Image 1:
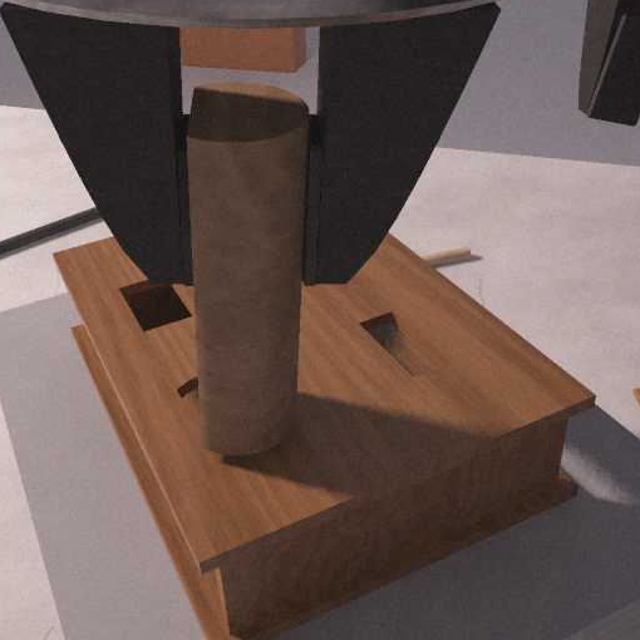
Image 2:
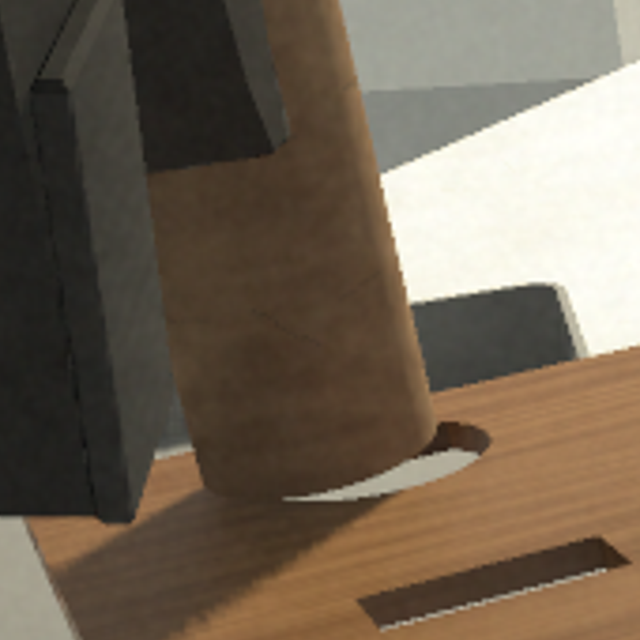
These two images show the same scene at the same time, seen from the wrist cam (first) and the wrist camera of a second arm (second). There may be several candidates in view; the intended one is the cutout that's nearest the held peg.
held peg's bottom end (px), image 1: [237, 411]
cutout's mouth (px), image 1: [224, 406]
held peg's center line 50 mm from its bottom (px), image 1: [234, 155]
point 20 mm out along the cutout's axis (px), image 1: [212, 318]
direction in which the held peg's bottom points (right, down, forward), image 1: [0.00, 0.83, 0.56]
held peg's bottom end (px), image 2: [319, 449]
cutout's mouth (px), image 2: [371, 459]
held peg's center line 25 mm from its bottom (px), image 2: [251, 176]
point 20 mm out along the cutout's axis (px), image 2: [330, 239]
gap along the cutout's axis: 2.2 mm
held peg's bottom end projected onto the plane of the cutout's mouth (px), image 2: [324, 473]
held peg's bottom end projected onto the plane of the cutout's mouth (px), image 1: [238, 420]

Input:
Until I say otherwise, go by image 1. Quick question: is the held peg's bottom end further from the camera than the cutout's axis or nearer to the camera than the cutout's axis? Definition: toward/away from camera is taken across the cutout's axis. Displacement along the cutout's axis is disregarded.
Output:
nearer

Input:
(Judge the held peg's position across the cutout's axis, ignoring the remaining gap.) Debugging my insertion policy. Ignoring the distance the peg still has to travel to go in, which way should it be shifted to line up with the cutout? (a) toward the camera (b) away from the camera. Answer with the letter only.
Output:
b

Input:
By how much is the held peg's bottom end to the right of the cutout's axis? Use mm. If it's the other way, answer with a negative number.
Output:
+2.2

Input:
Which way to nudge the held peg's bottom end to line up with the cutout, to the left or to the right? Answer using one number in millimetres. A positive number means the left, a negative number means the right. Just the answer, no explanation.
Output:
+2.2

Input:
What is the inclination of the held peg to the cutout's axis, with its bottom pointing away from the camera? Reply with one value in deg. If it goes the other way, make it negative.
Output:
+2

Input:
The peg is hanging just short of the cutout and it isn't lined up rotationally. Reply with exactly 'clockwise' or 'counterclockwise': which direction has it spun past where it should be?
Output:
clockwise
